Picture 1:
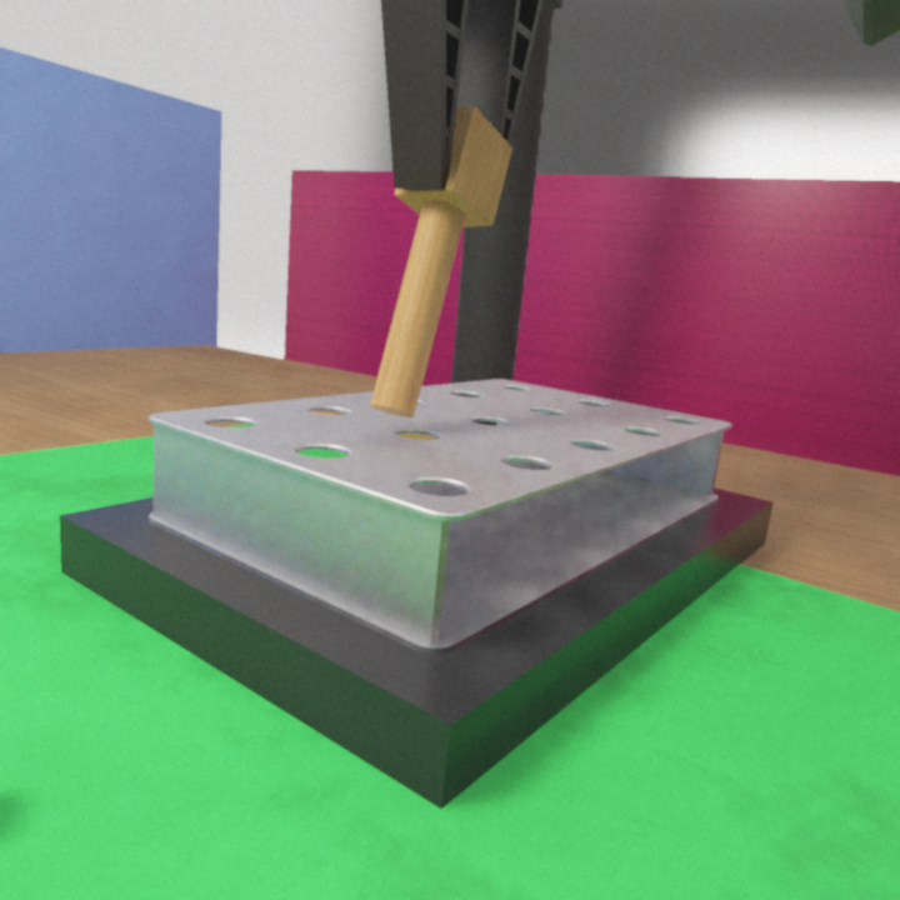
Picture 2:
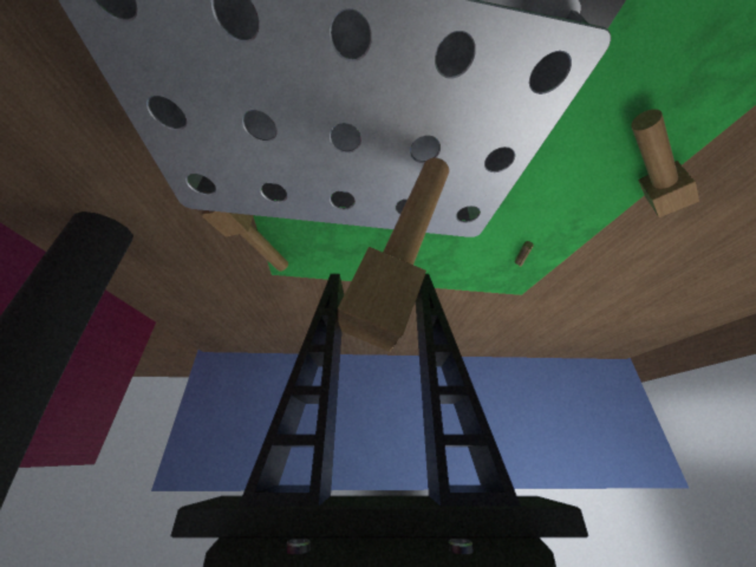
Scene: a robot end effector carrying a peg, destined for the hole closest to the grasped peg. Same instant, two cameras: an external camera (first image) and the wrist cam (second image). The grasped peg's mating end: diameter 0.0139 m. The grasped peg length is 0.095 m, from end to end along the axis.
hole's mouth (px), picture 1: x=418, y=434
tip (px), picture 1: x=392, y=411
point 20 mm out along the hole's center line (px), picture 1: x=423, y=371
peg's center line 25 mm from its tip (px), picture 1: x=411, y=334
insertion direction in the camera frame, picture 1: [-0.09, 0.97, 0.23]
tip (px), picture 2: x=436, y=169
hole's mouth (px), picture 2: x=425, y=149
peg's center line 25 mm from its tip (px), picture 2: x=421, y=202
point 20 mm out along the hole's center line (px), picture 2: x=428, y=176
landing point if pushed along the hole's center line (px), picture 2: x=434, y=161
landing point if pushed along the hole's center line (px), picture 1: x=390, y=432
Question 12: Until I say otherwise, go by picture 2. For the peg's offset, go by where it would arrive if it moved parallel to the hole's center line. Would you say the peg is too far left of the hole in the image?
No
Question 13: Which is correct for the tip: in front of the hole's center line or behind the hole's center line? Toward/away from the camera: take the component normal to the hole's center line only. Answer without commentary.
behind
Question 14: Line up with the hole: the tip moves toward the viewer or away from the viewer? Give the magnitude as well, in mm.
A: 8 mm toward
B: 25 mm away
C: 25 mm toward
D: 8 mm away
A
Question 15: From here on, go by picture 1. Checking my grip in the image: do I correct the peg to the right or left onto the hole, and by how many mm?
Right, 9 mm
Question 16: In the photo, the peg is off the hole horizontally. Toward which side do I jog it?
The right side
